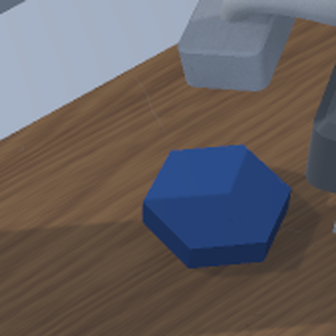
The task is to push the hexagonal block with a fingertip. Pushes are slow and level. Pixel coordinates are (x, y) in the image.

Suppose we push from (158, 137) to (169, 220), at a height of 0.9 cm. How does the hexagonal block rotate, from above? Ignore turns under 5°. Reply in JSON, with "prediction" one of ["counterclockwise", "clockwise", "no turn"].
{"prediction": "counterclockwise"}
